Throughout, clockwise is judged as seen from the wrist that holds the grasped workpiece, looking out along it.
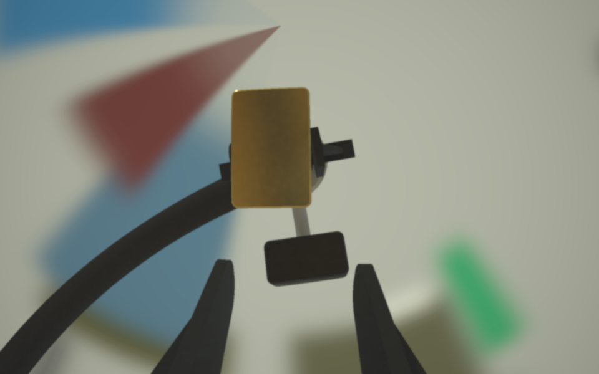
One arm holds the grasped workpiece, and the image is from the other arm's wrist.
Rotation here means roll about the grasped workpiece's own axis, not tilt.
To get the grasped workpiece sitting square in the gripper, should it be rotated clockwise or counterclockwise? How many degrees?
clockwise, 9°
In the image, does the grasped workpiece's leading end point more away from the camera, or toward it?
toward
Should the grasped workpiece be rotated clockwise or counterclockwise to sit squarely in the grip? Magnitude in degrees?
clockwise, 9°
